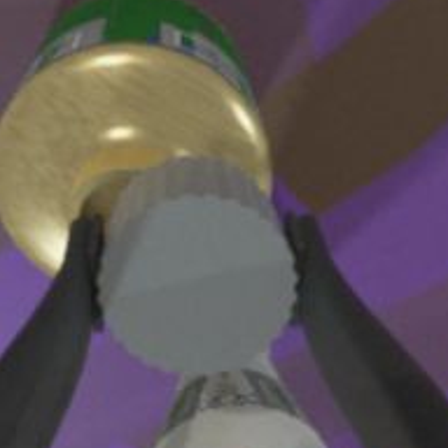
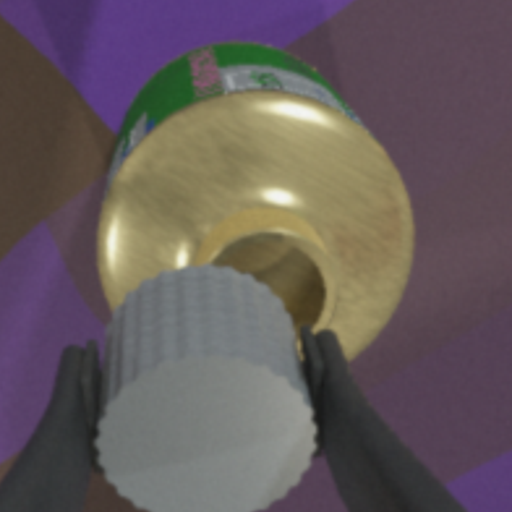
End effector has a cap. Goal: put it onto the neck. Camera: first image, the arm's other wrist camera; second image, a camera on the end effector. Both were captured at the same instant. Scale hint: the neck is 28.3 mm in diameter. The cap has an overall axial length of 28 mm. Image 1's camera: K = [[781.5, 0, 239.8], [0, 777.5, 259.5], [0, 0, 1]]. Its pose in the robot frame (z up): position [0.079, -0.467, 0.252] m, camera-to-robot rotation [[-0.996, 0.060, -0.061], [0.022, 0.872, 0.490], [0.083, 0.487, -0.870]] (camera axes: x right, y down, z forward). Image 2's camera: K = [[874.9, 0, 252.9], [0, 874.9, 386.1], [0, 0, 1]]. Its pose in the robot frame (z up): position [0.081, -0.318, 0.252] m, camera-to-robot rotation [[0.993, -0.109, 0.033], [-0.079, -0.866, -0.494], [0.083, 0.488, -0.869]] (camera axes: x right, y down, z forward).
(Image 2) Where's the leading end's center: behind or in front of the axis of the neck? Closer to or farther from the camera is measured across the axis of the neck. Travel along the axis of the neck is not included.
behind
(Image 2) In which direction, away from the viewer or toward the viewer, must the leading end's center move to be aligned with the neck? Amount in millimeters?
2 mm toward
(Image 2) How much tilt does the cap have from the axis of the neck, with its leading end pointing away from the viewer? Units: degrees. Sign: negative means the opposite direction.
-7
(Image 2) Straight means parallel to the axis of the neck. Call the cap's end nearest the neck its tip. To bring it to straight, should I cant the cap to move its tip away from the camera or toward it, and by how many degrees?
Tip away from the camera, 7°
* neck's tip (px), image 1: (130, 225)
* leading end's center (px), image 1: (193, 236)
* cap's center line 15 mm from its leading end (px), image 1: (196, 262)
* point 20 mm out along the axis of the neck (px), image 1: (126, 269)
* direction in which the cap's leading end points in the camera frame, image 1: [-0.08, -0.37, 0.93]
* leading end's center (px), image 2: (200, 347)
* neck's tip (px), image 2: (267, 298)
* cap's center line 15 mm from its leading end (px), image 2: (204, 397)
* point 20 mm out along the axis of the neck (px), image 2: (278, 343)
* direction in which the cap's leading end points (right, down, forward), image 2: [-0.09, -0.60, 0.80]
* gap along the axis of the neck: 13 mm
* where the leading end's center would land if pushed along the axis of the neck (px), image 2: (198, 319)
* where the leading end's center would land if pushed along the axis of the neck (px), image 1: (192, 209)
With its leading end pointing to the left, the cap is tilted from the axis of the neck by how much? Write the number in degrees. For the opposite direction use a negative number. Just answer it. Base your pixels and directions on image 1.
0
